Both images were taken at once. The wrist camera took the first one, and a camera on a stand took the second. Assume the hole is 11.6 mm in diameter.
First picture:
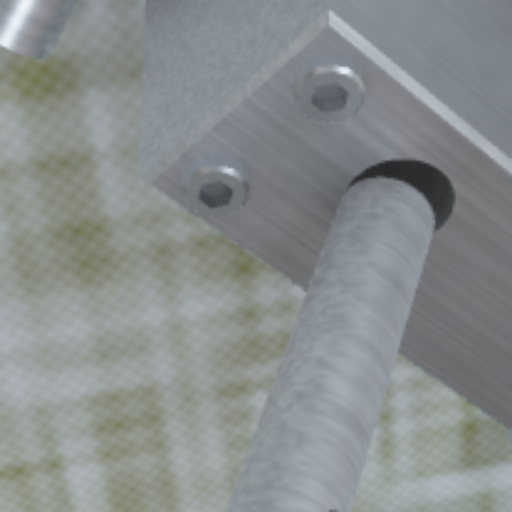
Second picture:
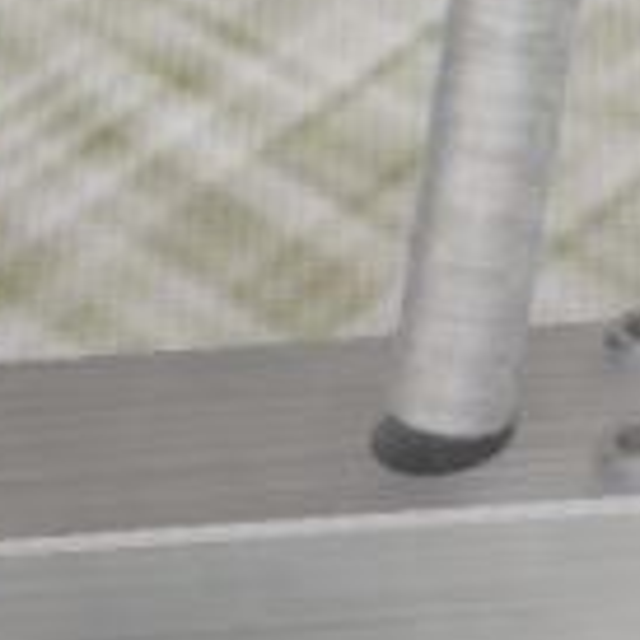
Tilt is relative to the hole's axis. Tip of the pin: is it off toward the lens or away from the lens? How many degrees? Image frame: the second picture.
Toward the lens, 6°
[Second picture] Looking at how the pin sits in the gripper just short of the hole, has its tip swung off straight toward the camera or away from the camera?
Its tip has swung 6° toward the camera.
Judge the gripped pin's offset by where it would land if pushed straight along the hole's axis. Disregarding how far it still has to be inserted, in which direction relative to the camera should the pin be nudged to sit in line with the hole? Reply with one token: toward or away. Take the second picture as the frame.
toward
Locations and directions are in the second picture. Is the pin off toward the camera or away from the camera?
away from the camera
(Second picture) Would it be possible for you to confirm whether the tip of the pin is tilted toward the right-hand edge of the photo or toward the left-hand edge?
It is tilted toward the left-hand edge.
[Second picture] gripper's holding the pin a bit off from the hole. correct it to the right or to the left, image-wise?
to the left
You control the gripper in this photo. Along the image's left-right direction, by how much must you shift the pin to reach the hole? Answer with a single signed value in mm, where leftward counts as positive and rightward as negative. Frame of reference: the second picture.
+0.8 mm
